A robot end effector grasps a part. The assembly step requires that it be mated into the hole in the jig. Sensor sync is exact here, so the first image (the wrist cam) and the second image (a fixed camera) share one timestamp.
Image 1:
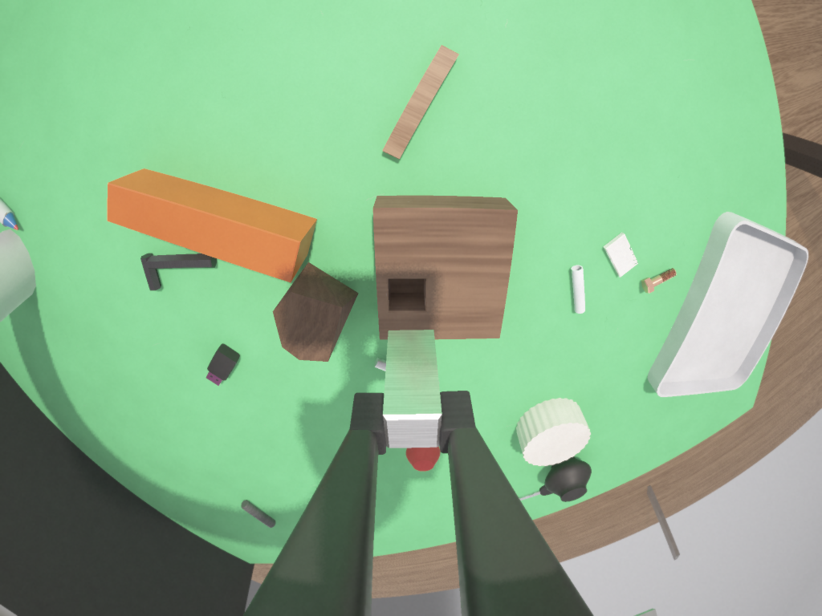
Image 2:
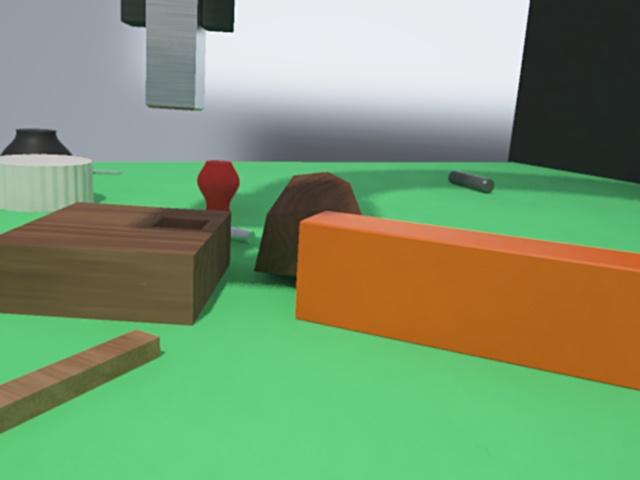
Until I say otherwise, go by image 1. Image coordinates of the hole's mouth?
(407, 295)
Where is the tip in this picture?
(411, 345)
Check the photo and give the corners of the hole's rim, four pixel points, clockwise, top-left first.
(387, 279), (426, 279), (425, 311), (389, 311)
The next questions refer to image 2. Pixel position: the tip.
(176, 109)
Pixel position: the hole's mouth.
(180, 222)
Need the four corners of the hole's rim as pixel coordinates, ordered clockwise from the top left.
(149, 226), (163, 216), (209, 219), (199, 229)
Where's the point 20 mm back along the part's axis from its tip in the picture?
(177, 52)
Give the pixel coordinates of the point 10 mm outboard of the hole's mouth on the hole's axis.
(180, 196)
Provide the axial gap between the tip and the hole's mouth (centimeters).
4.2
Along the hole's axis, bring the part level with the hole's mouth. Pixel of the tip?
(175, 223)
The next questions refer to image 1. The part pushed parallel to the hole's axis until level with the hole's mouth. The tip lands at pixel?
(410, 293)
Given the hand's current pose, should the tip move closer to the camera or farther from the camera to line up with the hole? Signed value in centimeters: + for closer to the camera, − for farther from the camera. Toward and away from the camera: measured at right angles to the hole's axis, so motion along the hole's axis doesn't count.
-0.1
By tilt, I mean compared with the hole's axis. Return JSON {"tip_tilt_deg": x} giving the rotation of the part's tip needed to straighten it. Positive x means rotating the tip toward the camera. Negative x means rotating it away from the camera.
{"tip_tilt_deg": -2}
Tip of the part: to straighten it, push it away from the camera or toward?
Away
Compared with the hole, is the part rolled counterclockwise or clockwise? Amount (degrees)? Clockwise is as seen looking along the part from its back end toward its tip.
1° counterclockwise
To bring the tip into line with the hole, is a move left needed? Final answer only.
Yes
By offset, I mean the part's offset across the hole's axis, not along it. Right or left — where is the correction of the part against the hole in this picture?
Left
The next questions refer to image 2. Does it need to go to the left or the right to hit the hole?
right
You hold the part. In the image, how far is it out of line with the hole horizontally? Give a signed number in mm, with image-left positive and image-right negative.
+2 mm
